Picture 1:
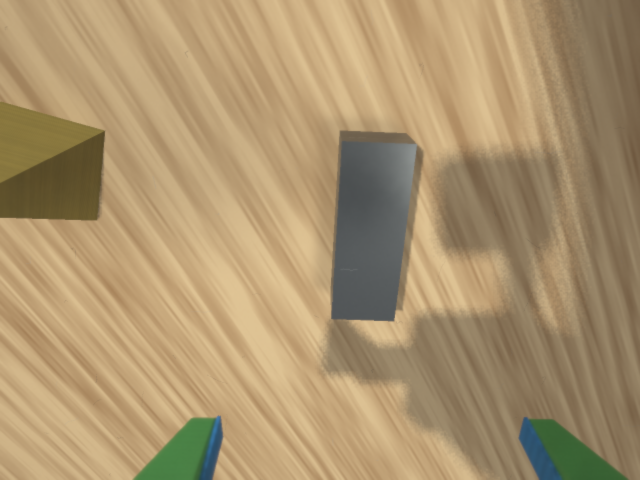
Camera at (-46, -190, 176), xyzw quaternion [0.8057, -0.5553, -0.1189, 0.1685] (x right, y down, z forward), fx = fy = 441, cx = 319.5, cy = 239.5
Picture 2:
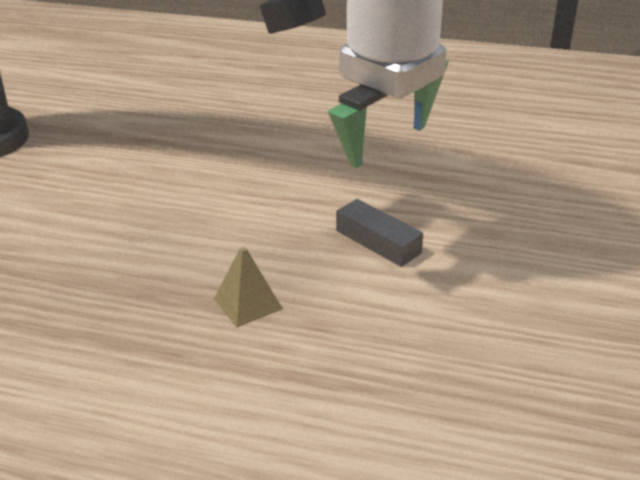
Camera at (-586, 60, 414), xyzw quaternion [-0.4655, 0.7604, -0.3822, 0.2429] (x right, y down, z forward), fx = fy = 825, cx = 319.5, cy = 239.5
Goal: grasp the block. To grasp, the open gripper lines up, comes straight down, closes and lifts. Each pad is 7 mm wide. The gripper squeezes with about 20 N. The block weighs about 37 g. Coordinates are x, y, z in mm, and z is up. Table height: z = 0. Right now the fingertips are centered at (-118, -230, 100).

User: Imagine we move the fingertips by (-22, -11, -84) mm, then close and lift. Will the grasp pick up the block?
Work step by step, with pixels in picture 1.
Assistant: Open fingertips: (274, 313) and (436, 313)
Their height above the table: 16 mm
Way in: clear.
The fingers overlap it by 5 mm from their tips.
Width at the pads: 25 mm
Once gripped, the pads press on it head-on.
Weight: about 37 g
Center of mass: (367, 228), 36 mm horizontally from the middle of where it's gripped
The pads can hold that.
Answer: Yes

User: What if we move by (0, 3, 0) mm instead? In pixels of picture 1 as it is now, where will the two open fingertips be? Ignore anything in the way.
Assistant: (209, 422) and (508, 423)

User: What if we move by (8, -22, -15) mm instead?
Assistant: (321, 381) and (585, 382)

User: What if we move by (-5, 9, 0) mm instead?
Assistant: (180, 431) and (476, 432)

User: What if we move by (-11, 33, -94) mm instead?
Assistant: (187, 249) and (349, 249)

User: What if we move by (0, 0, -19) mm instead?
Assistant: (236, 370) and (491, 371)
